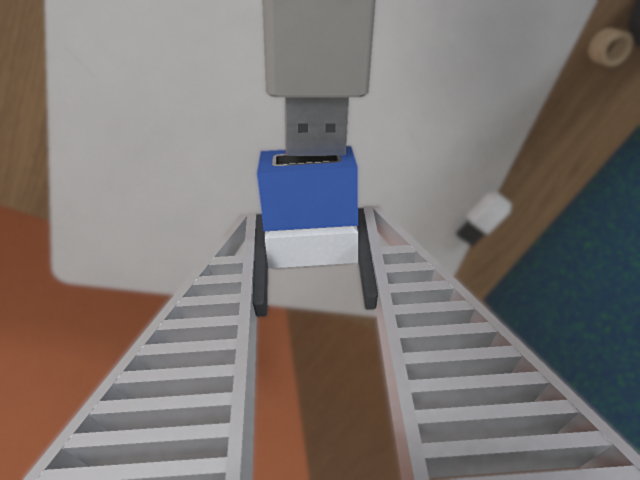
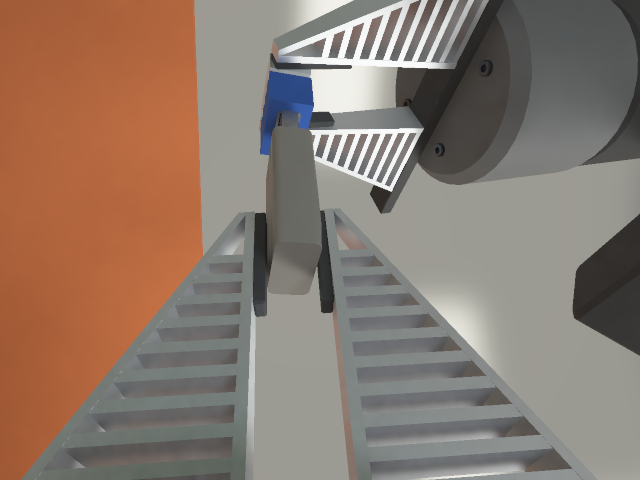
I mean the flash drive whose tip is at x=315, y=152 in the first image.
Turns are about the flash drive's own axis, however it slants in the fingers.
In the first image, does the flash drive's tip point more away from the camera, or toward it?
Away
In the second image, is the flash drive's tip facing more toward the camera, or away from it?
Away
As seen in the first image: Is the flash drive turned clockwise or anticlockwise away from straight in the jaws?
Clockwise
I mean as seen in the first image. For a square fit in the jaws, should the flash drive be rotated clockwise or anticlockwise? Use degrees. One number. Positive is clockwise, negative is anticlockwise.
-10
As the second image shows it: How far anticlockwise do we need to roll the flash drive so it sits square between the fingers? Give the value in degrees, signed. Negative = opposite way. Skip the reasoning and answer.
10
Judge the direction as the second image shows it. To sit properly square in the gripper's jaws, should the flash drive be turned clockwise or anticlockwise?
Anticlockwise
